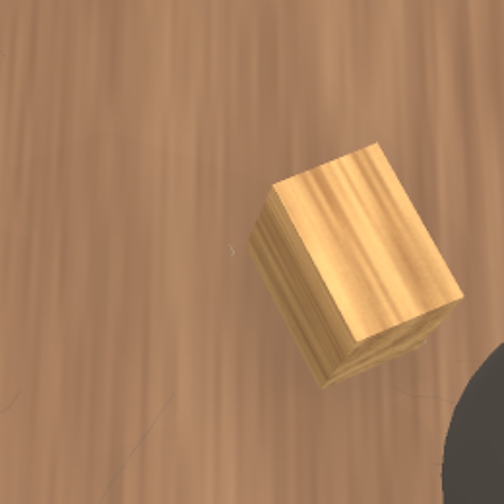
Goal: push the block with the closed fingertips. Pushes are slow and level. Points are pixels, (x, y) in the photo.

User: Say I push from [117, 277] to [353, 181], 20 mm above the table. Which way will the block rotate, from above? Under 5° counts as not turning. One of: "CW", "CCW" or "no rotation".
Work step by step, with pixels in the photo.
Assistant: In the photo, it goes mostly right.
The center of mass is at [348, 269]. Projected to the push's height, it's at [351, 264].
The push's line passes above the center of mass.
Pushing right, above the center of mass, turns it clockwise.
Answer: CW
